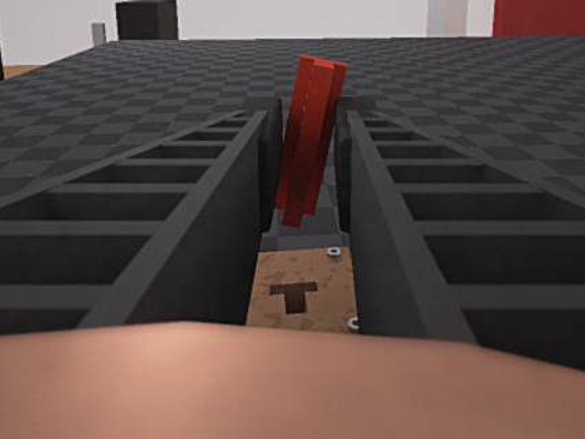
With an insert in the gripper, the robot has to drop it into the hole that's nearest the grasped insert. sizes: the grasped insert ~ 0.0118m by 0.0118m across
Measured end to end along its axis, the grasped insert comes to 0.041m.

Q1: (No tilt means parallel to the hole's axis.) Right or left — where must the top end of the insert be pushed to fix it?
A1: It must be pushed to the left.

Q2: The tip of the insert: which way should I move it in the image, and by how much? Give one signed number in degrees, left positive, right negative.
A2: -12°

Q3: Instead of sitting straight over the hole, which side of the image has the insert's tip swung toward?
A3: Left

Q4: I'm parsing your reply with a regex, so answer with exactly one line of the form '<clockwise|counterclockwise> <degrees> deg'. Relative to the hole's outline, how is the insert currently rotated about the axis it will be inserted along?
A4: clockwise 8 deg

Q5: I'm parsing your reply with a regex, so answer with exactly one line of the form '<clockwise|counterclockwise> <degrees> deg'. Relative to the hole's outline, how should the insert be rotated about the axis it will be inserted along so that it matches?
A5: counterclockwise 8 deg

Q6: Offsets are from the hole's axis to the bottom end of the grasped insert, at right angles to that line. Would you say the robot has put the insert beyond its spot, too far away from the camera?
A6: Yes
